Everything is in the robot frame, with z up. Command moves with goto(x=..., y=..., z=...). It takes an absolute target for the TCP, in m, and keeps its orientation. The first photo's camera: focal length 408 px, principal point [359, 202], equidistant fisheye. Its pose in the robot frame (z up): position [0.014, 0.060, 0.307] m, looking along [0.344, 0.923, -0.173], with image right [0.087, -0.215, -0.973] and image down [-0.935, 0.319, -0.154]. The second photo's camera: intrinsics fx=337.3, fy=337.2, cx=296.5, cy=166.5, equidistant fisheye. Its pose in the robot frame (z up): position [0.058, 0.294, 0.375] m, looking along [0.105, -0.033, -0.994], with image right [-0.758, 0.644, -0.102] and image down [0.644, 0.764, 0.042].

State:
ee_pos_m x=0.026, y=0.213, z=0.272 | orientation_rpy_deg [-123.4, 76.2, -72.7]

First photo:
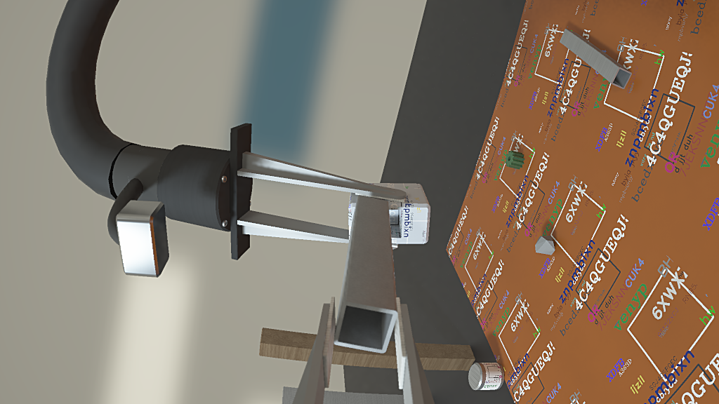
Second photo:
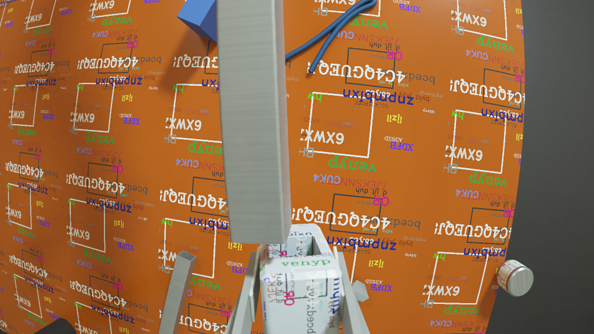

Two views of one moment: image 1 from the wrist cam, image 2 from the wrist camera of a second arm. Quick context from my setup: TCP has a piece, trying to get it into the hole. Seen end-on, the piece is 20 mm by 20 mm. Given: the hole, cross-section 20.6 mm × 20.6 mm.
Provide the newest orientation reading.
[-123.4, 76.2, -72.7]
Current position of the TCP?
x=0.026, y=0.213, z=0.272
